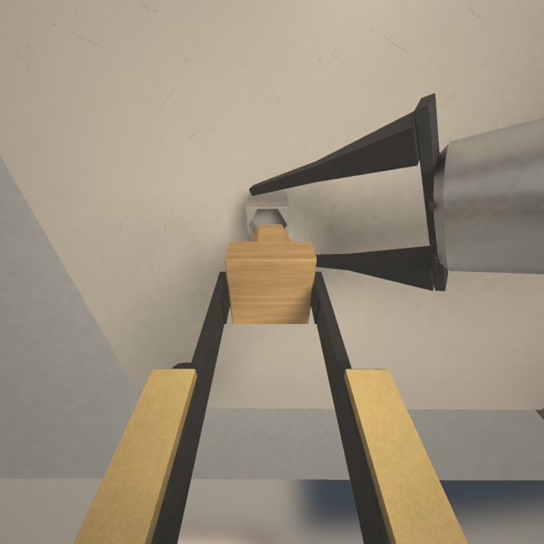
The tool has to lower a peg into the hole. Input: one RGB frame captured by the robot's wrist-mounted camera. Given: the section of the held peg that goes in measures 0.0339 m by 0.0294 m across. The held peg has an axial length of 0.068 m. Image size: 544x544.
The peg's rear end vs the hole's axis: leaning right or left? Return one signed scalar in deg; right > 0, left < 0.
0
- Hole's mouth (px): [267, 225]
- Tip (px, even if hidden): [270, 240]
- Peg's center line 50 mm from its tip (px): [270, 277]
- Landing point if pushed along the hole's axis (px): [270, 226]
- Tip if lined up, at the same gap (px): [267, 239]
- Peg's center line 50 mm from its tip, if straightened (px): [270, 278]
